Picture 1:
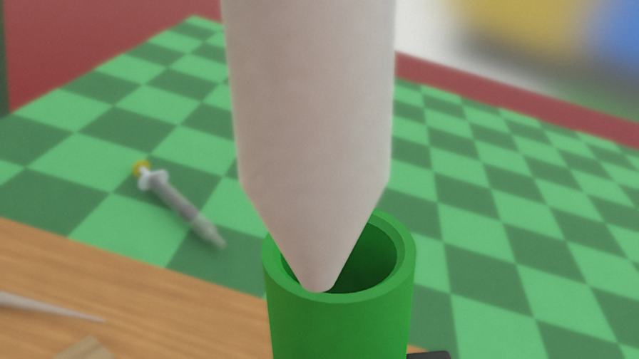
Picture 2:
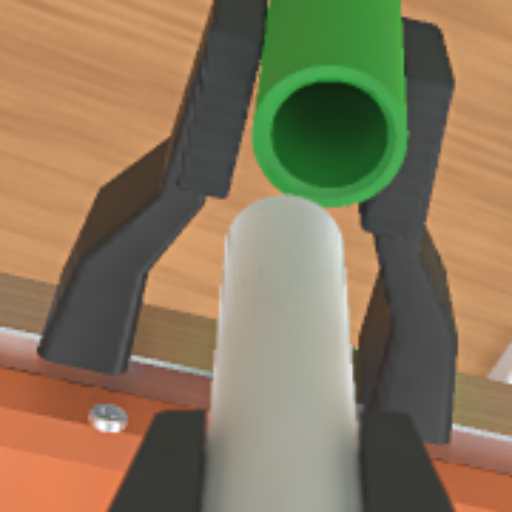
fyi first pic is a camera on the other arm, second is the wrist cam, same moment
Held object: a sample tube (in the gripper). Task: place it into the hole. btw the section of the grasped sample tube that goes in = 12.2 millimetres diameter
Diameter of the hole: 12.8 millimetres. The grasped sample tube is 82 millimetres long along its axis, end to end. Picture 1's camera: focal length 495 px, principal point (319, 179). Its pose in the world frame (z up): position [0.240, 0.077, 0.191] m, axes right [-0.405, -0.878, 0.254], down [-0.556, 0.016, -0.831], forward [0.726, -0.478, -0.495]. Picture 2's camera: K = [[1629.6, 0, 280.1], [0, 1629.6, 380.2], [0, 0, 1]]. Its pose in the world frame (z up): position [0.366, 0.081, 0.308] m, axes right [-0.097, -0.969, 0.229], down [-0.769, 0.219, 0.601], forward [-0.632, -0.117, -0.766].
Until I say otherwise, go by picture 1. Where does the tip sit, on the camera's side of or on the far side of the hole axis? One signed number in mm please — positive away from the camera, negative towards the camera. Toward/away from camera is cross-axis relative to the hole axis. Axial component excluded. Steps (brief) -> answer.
Picture 1: tip at (317, 281), hole at (338, 246)
Picture 2: tip at (284, 210), hole at (329, 138)
Let g be the gap along the axis, d the offset away from picture 1's camera, and s the offset to the right in picture 1
s ≈ -2.1 mm
In picture 1 it looks -3.2 mm out along the axis: 0.77 g + 0.64 d + 0.02 s = -3.2
In picture 2 it looks 7.9 mm out along the axis: 0.43 g - 0.86 d + 0.27 s = 7.9
Solving: g = 2.9 mm, d = -8.4 mm
=> -8.4
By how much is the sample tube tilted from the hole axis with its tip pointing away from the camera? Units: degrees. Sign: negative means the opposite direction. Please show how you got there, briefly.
If it were straight, the sample tube would be seen about 46° from end-on
It's seen about 53° from end-on
Its back end leans 53 - 46 = 7° away from the camera, so its tip points towards the camera
=> -7
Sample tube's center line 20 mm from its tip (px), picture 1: (310, 62)
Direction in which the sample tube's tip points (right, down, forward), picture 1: [0.02, 0.90, 0.43]
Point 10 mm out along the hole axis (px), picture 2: (327, 180)
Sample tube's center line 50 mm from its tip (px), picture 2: (282, 439)
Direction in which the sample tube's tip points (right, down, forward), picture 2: [0.01, -0.47, 0.88]
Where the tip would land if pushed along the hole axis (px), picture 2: (285, 198)
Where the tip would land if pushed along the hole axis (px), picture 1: (318, 304)
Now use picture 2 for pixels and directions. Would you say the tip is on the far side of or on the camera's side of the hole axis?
Far side
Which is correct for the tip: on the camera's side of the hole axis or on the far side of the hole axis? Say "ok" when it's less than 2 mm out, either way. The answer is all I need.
Far side
